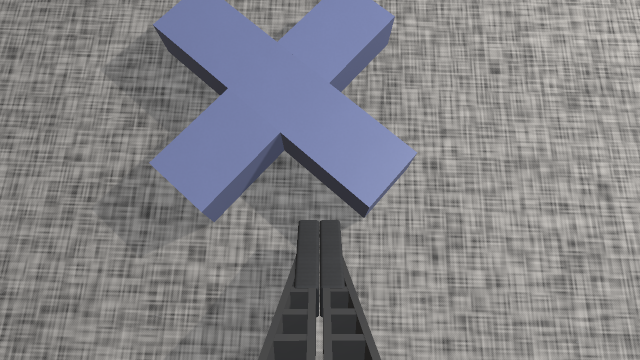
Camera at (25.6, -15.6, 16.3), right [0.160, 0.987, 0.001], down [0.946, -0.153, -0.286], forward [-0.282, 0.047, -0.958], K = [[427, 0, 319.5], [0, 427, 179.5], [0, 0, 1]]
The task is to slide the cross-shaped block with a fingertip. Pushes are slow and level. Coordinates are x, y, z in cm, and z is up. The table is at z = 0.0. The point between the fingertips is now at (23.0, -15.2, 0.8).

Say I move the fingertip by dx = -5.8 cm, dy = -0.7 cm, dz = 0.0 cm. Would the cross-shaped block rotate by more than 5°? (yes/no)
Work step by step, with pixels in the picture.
The push goes from (319, 234) to (280, 96).
In the picture, it goes mostly up.
The center of mass is at (280, 97).
The push's line passes through the center of mass.
Pushing up, through the center of mass, slides it with almost no turn.
Answer: no
